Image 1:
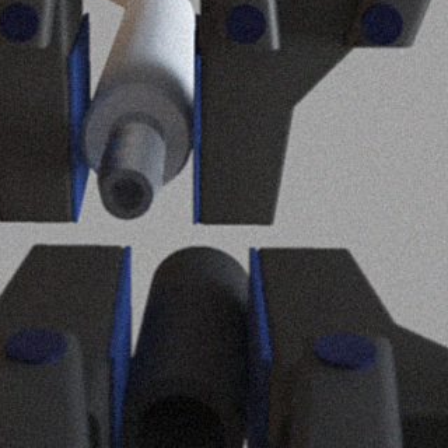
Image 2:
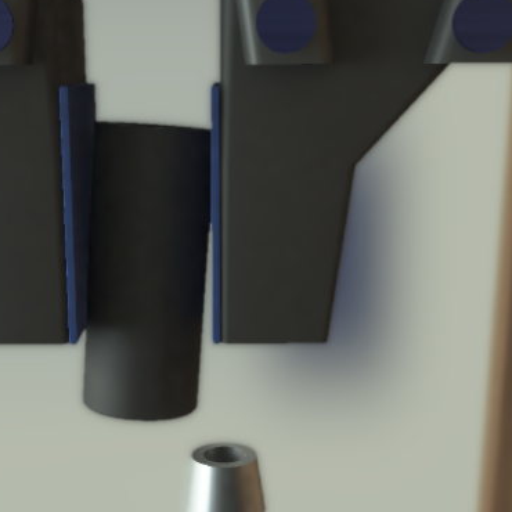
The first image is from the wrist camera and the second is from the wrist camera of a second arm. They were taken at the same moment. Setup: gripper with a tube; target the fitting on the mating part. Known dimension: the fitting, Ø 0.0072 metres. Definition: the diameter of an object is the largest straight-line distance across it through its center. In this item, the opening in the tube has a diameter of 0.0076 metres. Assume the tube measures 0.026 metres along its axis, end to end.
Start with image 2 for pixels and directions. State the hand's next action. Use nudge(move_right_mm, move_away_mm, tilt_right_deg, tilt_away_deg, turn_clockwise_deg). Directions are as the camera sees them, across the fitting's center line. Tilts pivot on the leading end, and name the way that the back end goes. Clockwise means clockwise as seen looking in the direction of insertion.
nudge(7.4, -10.6, -4, -4, 0)
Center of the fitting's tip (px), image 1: [126, 194]
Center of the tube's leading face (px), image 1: [201, 291]
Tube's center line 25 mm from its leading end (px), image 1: [180, 431]
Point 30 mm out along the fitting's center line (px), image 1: [104, 318]
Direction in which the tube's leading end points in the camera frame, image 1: [0.11, -0.25, 0.96]
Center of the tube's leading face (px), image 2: [140, 405]
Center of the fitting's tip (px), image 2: [224, 454]
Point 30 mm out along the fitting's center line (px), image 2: [222, 90]
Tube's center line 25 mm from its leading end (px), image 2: [155, 132]
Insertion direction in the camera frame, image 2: [0.00, 0.95, 0.30]
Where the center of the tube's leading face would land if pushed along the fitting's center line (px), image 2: [140, 412]
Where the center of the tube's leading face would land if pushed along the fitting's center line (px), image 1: [201, 289]
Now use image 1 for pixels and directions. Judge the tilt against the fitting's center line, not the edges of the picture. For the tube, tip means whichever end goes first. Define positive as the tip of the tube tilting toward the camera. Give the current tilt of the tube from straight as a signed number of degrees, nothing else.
4
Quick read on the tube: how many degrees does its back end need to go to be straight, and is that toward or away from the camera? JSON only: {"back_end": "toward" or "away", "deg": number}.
{"back_end": "toward", "deg": 4}
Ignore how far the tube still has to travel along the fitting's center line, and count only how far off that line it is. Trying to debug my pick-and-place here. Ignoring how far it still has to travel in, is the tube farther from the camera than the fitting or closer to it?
Farther
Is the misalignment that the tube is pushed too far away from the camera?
Yes
